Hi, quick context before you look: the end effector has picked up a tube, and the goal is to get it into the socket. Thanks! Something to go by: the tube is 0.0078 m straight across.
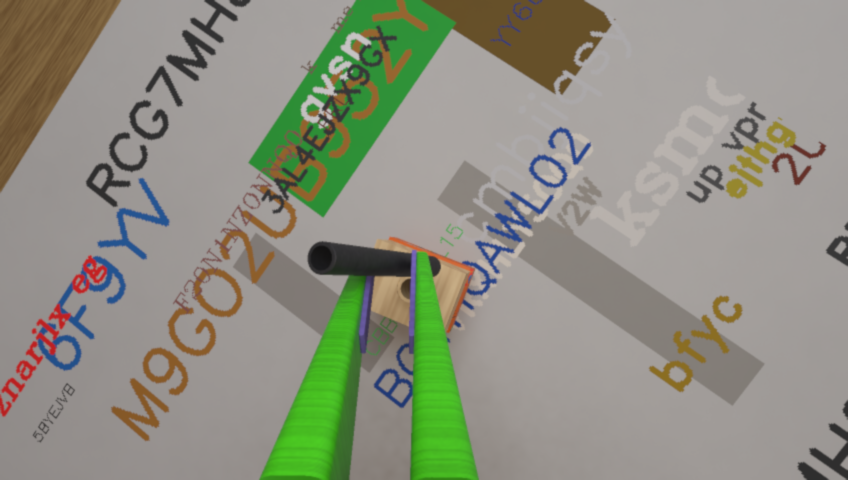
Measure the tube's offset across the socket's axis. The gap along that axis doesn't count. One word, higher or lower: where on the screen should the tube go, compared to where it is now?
lower
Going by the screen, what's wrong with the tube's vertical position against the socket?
It's high
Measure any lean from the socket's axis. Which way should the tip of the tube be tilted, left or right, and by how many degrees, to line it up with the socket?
Left, 13 degrees
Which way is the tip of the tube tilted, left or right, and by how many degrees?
Right, 13 degrees
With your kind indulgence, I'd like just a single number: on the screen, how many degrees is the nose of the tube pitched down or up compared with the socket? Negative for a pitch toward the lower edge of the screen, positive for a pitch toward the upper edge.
-3°
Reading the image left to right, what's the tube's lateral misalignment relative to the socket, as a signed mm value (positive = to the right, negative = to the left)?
+10 mm
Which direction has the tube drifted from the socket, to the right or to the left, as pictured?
It has drifted to the right.
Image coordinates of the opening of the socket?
(411, 288)
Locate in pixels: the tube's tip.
(430, 266)
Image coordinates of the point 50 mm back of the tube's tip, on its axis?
(365, 261)
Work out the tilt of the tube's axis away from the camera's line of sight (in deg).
21°
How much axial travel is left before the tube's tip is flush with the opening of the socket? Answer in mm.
Unclear when looking along the axis: about 3 to 24 mm. A side view would settle it.
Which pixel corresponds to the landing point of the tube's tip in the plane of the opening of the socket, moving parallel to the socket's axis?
(435, 265)
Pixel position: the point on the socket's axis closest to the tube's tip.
(404, 291)
